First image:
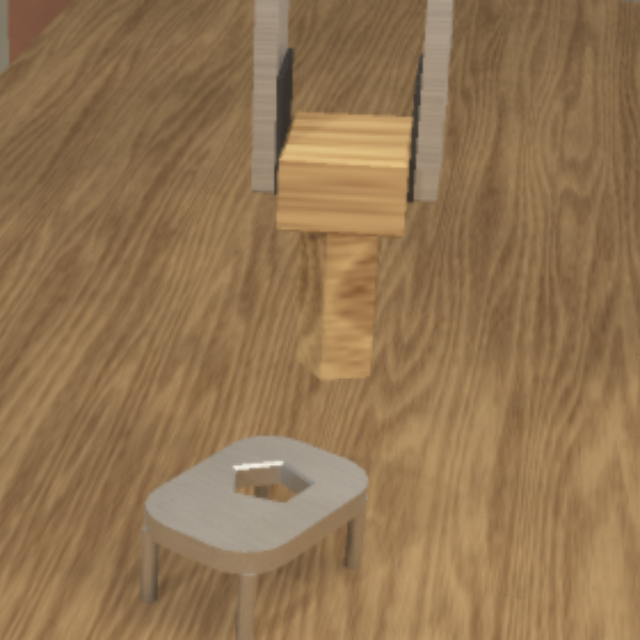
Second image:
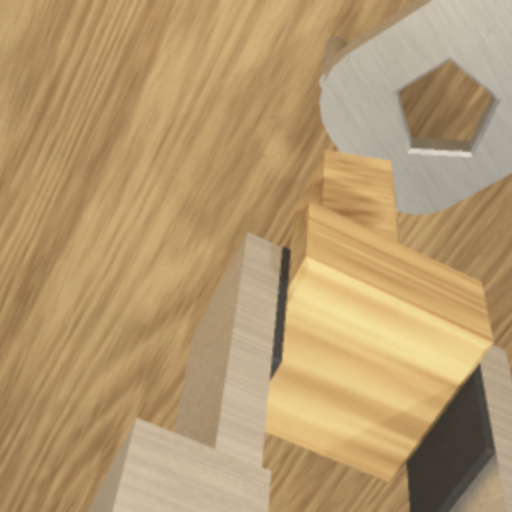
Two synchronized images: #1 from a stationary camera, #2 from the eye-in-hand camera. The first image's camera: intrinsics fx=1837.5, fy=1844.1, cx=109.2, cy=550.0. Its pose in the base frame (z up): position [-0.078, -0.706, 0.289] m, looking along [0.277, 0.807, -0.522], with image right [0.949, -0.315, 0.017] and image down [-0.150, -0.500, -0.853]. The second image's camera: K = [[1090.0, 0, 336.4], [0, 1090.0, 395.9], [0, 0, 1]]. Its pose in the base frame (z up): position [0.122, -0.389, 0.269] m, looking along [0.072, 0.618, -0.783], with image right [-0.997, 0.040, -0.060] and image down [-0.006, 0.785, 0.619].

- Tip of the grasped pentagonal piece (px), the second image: (349, 197)
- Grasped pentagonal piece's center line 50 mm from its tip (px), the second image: (351, 325)
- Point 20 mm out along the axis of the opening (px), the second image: (446, 151)

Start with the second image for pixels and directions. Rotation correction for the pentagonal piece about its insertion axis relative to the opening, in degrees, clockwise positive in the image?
+29
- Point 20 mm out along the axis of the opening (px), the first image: (274, 418)
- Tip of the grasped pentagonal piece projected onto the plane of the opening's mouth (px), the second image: (357, 130)
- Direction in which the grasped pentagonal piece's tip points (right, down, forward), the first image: [0.03, 0.83, 0.56]
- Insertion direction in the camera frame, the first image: [-0.02, 0.85, 0.52]
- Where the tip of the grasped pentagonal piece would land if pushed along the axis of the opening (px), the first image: (328, 464)

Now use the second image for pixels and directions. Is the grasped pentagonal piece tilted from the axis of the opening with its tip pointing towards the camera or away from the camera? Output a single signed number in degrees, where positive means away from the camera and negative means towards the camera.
+2

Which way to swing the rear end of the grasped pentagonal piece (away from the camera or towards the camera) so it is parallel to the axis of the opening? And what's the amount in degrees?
Away, 2°
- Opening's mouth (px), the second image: (444, 112)

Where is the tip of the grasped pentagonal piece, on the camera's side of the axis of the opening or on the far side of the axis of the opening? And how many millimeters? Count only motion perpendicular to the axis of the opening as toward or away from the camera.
Far side, 5 mm

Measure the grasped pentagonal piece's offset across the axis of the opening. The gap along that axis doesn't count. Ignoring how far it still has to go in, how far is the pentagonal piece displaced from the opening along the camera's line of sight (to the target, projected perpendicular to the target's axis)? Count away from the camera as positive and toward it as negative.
+5 mm

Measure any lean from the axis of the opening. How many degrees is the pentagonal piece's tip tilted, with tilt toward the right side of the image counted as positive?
-3°

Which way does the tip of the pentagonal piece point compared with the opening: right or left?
Left

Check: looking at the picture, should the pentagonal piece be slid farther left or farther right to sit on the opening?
Farther right

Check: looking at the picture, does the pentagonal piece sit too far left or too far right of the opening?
Too far left
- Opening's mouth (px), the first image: (269, 480)
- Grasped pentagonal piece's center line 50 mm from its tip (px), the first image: (346, 196)
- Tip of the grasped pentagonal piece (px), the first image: (337, 362)

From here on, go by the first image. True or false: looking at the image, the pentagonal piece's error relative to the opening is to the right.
True

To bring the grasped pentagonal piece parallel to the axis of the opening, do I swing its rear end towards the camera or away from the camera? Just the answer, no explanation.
Away

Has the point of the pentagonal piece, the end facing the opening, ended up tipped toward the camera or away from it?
Away from it

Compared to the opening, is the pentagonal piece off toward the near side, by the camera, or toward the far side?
Toward the far side, 12 mm.

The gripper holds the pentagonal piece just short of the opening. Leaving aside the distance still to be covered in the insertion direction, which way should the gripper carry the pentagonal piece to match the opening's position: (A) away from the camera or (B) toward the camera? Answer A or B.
B

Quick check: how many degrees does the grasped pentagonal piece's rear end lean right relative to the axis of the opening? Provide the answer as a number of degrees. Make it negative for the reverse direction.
-2
